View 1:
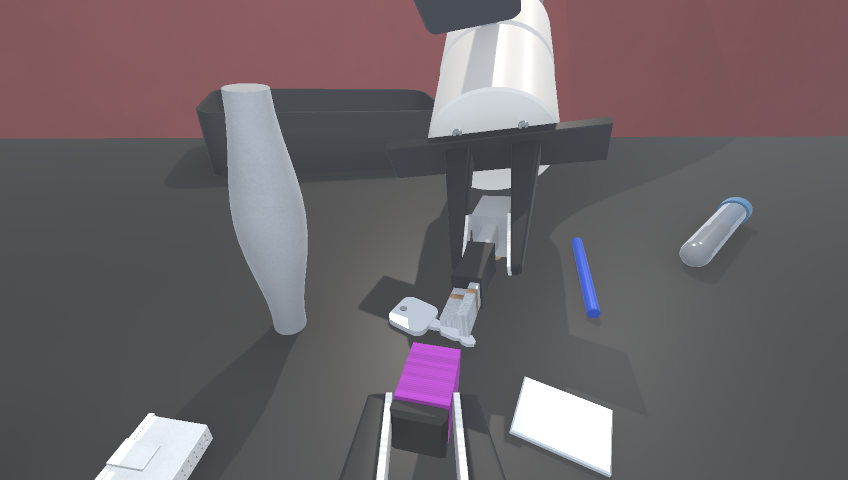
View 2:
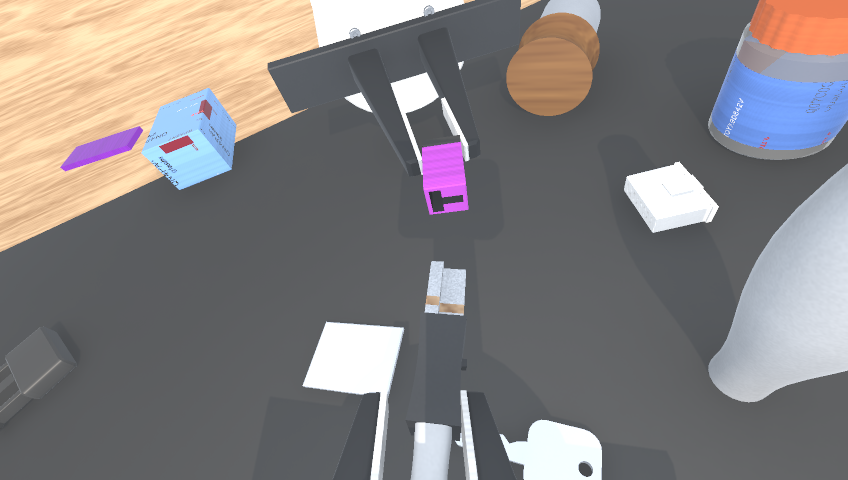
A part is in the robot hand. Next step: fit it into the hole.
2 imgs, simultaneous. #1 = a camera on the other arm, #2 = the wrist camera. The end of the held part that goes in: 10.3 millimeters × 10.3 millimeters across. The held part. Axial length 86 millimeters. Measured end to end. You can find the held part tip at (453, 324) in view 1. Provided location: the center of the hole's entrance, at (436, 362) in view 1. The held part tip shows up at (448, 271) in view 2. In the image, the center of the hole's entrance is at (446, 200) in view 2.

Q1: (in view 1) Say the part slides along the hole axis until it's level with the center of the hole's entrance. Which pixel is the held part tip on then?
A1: (441, 376)
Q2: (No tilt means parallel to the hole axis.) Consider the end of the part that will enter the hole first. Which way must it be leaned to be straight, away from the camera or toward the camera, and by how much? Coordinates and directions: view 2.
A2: Toward the camera, 5°
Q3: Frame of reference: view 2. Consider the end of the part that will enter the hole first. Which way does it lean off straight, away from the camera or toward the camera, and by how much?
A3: Away from the camera, 5°
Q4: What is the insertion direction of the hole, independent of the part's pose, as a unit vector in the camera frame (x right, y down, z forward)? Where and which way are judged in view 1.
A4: [-0.22, 0.43, -0.87]
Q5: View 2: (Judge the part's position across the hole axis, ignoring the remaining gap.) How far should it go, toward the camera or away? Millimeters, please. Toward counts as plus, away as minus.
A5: +5 mm
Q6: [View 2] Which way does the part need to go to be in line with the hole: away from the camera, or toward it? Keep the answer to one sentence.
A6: It needs to go toward the camera.
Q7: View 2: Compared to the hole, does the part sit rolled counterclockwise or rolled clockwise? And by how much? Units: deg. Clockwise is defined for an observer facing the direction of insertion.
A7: clockwise, 6 degrees
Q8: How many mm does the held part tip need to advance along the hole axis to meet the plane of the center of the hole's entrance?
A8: 24 mm
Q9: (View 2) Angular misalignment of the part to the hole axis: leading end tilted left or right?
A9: right
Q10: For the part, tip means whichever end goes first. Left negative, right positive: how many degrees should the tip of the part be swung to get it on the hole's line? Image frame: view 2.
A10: -8°
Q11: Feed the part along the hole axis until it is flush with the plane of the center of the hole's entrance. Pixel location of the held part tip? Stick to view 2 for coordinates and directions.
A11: (444, 210)
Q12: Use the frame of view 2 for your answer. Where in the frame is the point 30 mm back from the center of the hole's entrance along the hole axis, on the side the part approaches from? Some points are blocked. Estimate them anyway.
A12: (453, 281)
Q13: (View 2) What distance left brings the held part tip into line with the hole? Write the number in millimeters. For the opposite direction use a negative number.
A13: -1
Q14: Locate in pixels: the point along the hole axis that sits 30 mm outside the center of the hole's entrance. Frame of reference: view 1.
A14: (452, 302)
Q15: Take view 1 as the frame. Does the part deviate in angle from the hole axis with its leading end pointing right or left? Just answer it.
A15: left
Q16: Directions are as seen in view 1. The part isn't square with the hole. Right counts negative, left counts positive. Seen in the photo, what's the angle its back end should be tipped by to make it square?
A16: 7°
